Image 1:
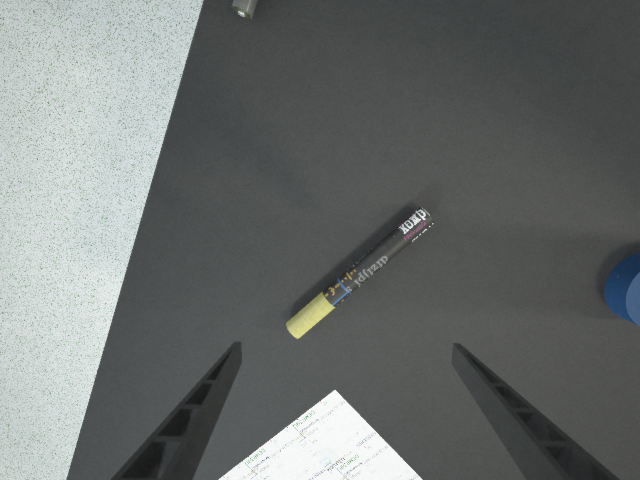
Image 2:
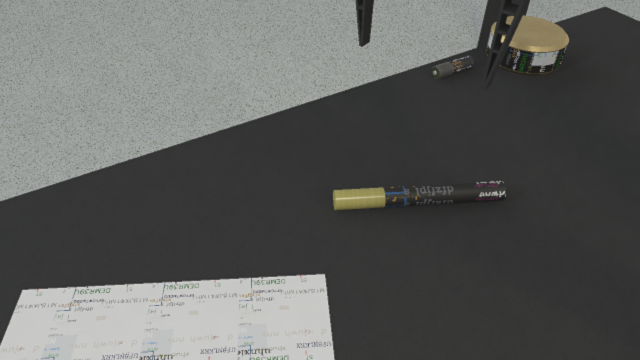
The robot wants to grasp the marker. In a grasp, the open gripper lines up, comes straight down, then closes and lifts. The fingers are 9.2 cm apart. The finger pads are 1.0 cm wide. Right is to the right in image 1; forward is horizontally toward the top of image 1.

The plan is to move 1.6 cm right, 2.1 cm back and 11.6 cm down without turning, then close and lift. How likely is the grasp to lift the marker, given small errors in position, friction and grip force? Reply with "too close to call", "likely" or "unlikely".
likely

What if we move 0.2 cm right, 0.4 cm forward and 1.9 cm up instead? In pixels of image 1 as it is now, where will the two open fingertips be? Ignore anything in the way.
(234, 369) and (479, 372)

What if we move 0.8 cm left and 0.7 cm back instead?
(224, 366) and (432, 367)

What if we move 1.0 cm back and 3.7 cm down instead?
(259, 332) and (424, 333)

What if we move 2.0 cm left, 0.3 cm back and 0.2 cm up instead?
(195, 360) and (407, 362)

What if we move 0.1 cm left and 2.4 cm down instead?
(251, 326) and (431, 328)

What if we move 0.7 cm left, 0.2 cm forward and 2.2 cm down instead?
(238, 325) and (421, 326)

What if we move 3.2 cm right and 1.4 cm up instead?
(314, 371) and (549, 373)

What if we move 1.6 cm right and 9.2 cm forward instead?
(271, 132) and (513, 132)
